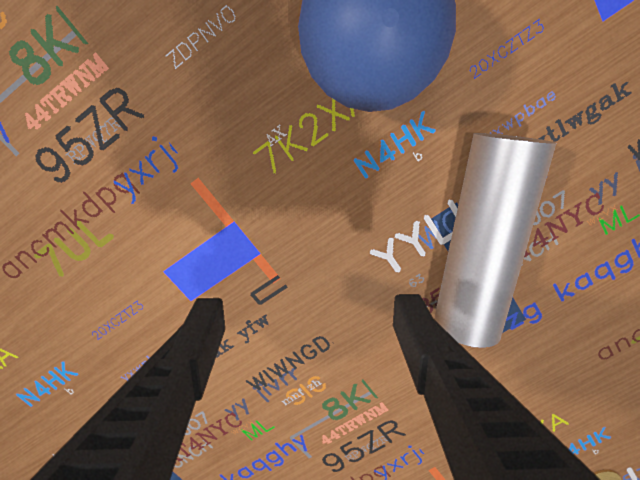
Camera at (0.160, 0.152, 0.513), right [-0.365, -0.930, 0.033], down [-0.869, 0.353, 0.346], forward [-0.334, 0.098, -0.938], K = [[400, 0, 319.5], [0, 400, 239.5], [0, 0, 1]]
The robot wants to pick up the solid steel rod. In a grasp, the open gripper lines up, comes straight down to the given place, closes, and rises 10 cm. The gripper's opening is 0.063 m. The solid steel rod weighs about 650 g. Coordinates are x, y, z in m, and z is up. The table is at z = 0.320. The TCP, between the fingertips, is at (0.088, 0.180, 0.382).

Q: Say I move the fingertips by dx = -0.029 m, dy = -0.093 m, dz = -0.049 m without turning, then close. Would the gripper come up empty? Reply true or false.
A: false

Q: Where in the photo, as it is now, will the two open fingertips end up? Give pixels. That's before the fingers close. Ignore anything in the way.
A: (442, 247) and (569, 245)
